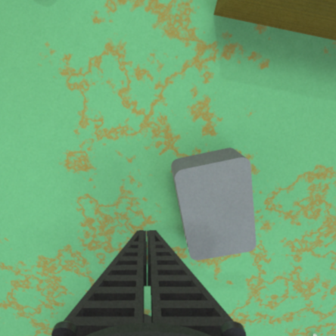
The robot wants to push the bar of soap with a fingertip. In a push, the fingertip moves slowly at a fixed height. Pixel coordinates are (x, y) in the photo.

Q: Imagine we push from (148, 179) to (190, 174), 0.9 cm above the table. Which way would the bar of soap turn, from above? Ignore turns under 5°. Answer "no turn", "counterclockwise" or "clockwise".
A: clockwise
